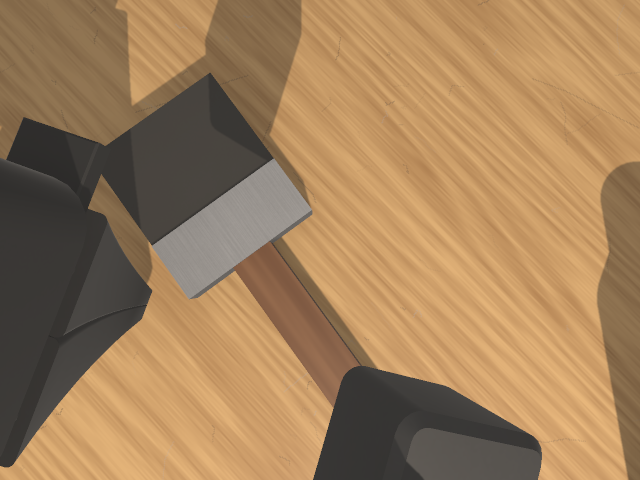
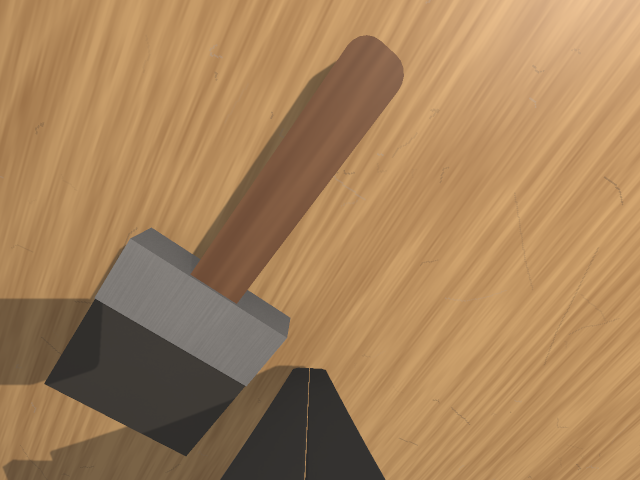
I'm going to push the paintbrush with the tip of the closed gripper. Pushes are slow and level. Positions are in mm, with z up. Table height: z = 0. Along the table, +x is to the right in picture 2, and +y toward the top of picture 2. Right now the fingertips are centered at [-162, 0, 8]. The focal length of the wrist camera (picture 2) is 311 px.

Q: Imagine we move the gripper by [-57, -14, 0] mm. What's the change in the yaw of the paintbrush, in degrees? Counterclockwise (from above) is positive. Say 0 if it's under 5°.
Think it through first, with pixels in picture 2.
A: The push goes from [309, 372] to [165, 401].
In picture 2, it goes mostly left.
The center of mass is at [205, 300].
The push's line passes below the center of mass.
Pushing left, below the center of mass, turns it clockwise.
Answer: -16

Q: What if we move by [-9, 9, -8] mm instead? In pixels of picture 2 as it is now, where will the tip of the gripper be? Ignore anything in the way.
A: [288, 340]
